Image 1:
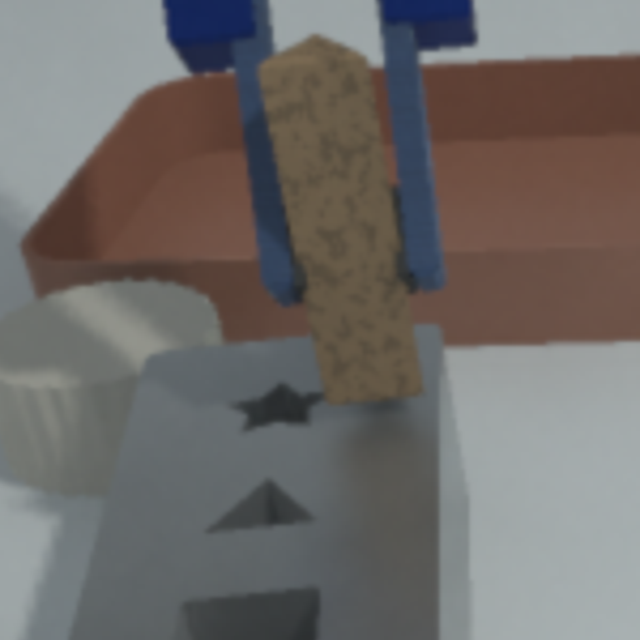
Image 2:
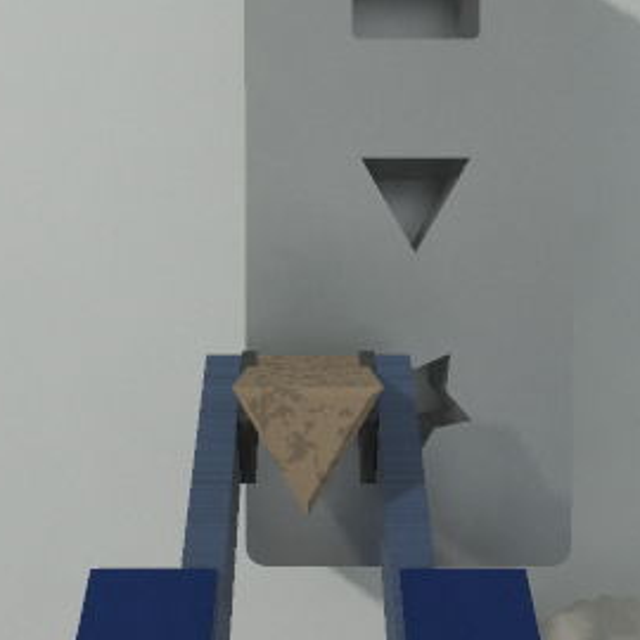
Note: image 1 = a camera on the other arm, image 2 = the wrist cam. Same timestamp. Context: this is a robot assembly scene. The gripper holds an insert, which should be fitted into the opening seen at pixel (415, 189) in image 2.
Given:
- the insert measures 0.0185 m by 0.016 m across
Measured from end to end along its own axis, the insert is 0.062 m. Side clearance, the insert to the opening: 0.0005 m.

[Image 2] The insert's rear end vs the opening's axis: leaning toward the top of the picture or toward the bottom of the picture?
down
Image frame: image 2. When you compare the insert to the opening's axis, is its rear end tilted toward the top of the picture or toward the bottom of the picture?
down
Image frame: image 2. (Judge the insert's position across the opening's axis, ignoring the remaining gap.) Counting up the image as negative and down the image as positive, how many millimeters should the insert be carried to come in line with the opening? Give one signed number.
-35.3 mm
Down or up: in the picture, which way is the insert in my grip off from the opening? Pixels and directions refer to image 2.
down
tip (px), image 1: (377, 391)
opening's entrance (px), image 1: (263, 510)
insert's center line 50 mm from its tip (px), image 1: (327, 122)
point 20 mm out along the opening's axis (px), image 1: (238, 407)
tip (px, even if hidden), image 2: (308, 384)
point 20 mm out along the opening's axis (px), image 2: (428, 174)
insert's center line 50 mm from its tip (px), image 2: (307, 419)
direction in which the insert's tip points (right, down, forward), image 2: [0.00, -0.07, 1.00]
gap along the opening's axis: 2.8 mm
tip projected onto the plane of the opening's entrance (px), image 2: (308, 383)
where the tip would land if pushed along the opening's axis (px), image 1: (379, 404)
